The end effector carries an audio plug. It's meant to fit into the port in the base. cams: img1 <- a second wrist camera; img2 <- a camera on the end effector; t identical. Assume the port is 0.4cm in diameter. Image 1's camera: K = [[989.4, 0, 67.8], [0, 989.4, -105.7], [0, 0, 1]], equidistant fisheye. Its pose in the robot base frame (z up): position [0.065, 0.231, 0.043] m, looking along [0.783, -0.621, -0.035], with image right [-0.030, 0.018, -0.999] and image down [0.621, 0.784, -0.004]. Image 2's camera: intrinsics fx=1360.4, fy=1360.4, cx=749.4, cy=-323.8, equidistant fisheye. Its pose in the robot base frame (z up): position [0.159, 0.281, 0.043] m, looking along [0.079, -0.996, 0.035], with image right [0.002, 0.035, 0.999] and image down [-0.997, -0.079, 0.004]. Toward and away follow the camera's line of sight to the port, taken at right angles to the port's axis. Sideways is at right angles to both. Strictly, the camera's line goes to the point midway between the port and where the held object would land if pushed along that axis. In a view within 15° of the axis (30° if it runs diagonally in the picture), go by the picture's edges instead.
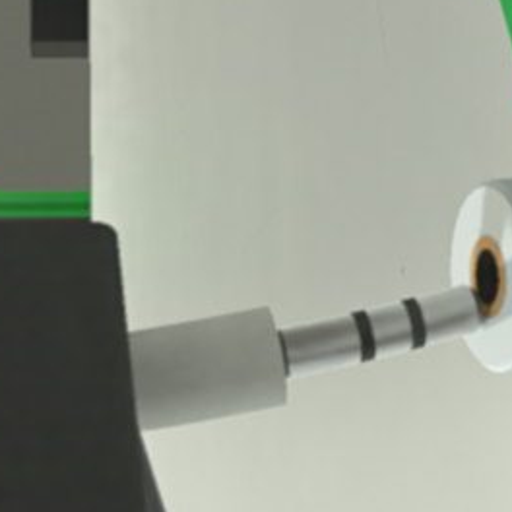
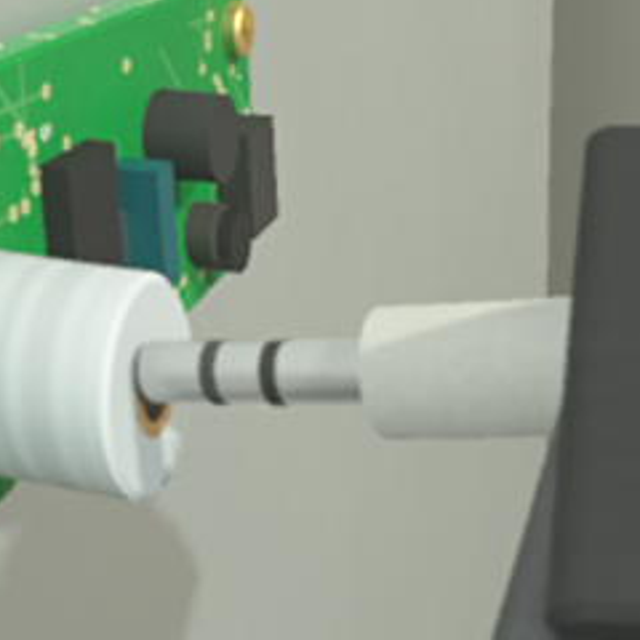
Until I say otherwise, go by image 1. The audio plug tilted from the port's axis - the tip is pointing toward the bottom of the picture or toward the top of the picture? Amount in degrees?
Up, 8°

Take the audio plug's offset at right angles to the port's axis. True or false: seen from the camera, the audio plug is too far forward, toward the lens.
False

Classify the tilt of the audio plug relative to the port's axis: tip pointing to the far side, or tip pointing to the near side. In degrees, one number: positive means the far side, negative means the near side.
-7

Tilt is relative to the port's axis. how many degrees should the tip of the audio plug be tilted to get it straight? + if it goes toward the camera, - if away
-7°

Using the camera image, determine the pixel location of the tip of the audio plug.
[475, 306]

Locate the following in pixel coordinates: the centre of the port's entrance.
[487, 277]

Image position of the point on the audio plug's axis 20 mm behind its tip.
[186, 373]

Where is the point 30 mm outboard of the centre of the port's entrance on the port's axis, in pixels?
[32, 305]

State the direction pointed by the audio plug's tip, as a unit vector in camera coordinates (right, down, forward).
[0.98, -0.17, -0.02]

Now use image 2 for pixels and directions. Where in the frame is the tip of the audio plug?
[147, 370]

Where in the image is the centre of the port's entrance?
[154, 388]

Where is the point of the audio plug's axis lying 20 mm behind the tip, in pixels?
[499, 369]

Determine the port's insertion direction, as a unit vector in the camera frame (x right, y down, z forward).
[-1.00, 0.00, -0.04]

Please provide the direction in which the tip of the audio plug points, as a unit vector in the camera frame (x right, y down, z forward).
[-0.99, 0.15, 0.06]

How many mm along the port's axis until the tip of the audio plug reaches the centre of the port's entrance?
0.4 mm

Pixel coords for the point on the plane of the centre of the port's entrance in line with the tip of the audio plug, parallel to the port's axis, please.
[140, 369]

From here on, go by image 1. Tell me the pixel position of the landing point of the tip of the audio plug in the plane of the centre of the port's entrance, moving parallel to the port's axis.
[480, 305]

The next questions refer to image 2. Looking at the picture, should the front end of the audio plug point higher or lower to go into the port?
higher

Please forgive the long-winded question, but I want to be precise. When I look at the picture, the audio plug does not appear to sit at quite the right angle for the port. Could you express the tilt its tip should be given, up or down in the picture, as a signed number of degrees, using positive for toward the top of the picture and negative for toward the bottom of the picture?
+5°

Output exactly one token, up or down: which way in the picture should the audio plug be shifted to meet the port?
down

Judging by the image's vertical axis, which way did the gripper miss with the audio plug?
Up
